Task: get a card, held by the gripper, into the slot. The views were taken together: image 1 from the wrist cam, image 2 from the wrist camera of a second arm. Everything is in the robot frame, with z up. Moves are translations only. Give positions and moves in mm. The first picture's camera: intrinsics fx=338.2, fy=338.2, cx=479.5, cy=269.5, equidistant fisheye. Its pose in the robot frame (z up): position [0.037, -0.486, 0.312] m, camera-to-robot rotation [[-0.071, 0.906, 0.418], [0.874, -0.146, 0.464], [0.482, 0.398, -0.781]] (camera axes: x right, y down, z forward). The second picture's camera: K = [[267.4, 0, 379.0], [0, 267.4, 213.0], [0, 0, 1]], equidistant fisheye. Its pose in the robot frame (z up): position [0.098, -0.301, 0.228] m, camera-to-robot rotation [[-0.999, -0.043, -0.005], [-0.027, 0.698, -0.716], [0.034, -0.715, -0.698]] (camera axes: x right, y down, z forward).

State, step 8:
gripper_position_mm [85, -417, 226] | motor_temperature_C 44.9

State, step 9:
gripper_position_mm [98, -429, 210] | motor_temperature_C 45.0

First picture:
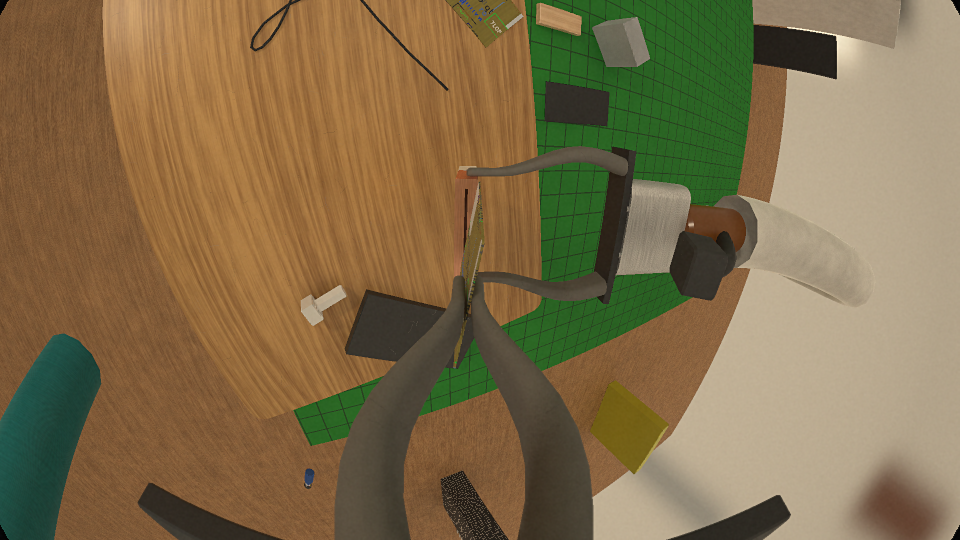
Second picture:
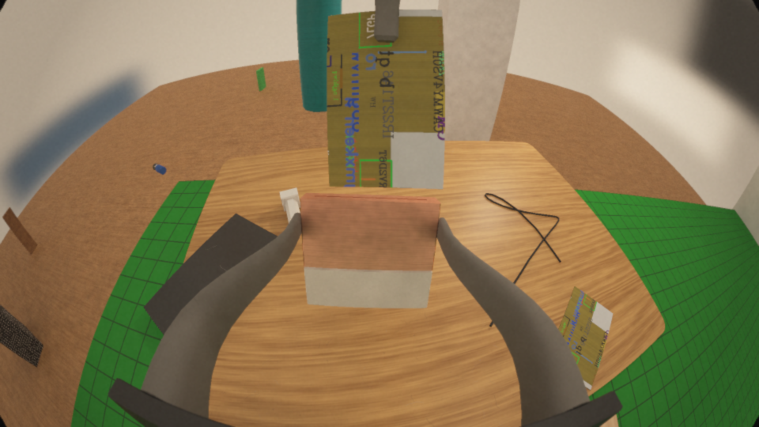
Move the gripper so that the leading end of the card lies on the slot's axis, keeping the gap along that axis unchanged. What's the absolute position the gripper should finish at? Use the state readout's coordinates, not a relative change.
[105, -431, 209]
